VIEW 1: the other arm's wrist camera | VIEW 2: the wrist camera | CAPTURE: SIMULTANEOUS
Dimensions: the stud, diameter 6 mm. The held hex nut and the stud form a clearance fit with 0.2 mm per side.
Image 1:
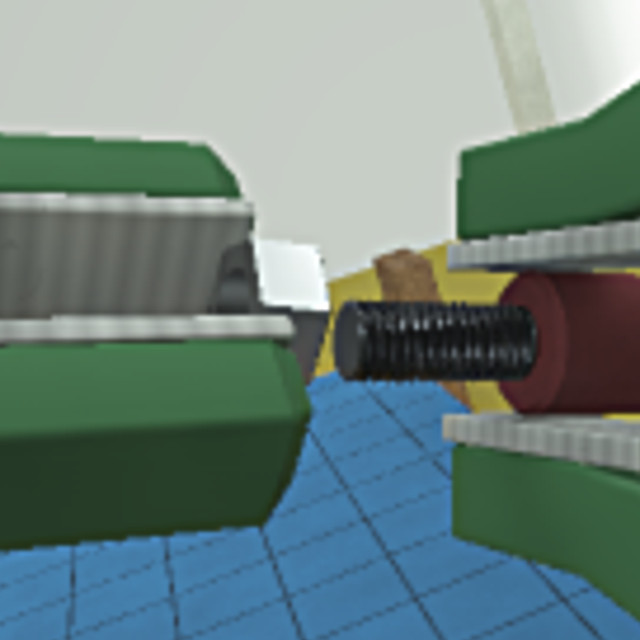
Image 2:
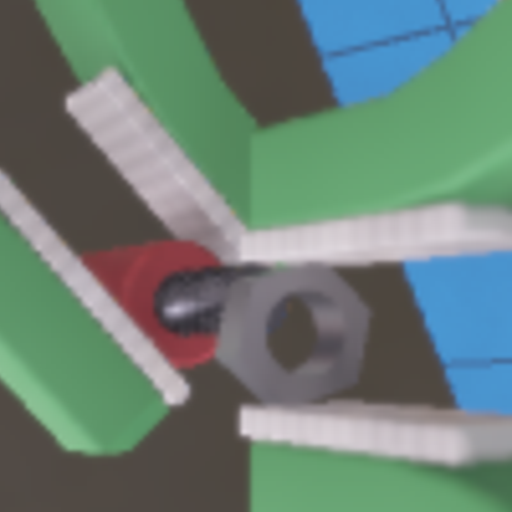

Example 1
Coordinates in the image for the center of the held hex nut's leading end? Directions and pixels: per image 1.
x=300, y=319
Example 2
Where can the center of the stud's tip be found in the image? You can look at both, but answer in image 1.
x=346, y=340
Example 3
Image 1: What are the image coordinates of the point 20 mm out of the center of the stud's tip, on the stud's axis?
x=43, y=337
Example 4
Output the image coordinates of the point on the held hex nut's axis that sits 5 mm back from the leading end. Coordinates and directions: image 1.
x=233, y=312
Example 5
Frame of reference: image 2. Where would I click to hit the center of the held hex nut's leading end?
x=279, y=332
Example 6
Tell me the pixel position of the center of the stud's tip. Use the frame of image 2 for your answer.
x=257, y=299
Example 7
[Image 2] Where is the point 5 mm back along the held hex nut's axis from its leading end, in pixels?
x=305, y=333
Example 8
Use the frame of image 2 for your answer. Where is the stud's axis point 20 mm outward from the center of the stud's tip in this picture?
x=402, y=291
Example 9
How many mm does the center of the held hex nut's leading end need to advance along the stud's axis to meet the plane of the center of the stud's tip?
2.6 mm
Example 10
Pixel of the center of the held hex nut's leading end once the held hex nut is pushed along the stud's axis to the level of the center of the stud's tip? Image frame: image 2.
x=263, y=333
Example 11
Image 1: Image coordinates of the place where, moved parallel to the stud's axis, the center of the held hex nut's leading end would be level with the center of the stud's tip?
x=334, y=320
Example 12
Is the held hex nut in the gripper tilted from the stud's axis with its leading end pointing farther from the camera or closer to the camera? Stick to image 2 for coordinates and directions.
farther
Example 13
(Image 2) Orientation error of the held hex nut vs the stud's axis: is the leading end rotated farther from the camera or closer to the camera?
farther
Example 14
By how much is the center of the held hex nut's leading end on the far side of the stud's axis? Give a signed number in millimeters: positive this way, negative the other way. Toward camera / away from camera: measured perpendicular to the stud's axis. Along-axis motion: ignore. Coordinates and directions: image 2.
0.4
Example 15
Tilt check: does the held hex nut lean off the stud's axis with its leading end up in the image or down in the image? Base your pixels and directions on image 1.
down
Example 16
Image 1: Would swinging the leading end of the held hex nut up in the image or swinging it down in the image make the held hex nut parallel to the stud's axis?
up
